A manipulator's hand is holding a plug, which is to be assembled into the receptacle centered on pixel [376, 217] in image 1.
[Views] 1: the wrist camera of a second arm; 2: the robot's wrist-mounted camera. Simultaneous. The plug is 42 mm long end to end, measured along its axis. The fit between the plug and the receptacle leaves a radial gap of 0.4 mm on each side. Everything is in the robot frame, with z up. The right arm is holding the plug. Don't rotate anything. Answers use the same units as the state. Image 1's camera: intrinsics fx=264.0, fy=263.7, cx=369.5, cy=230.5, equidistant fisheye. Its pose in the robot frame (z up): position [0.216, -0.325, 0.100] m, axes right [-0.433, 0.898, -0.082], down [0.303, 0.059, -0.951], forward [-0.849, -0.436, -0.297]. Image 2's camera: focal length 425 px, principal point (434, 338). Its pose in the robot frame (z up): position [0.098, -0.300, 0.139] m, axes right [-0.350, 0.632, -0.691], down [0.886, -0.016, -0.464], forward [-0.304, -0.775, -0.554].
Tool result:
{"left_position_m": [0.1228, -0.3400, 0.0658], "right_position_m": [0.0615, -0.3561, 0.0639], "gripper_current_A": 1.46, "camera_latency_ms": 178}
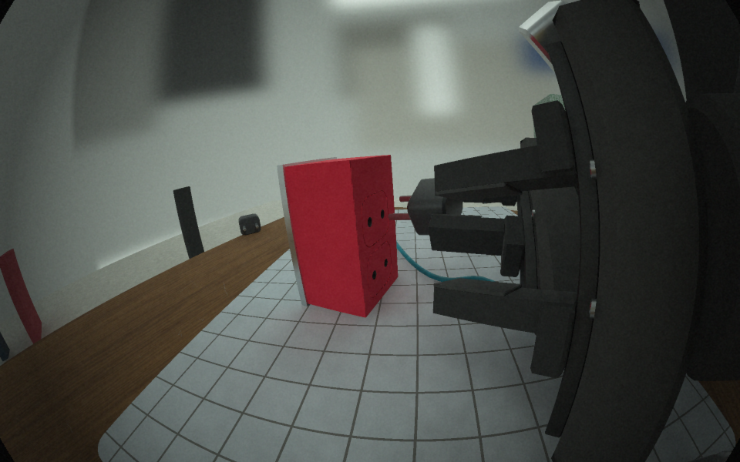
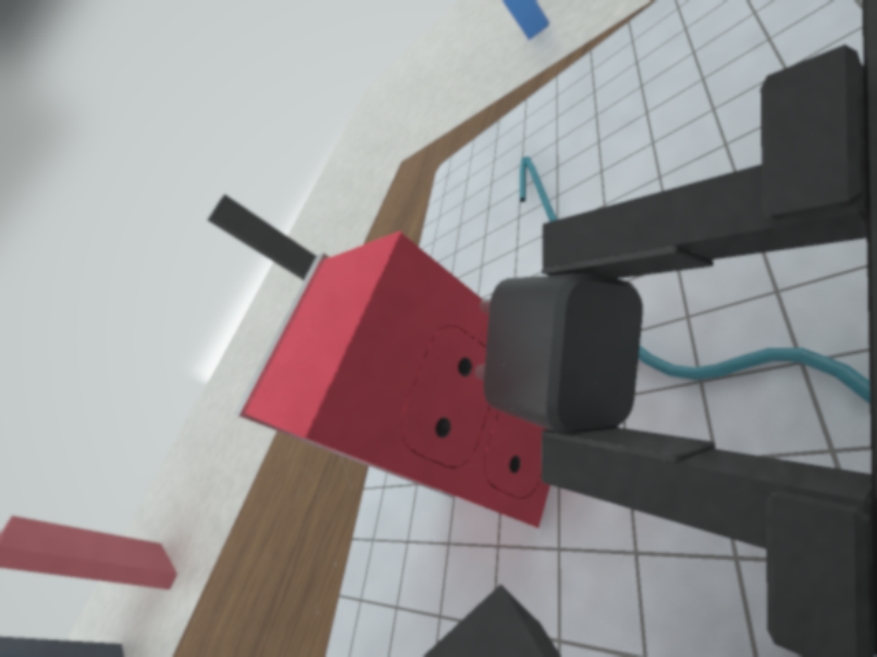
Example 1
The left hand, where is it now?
[0.1228, -0.3400, 0.0658]
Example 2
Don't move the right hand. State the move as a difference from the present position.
[0.0000, 0.0000, 0.0000]
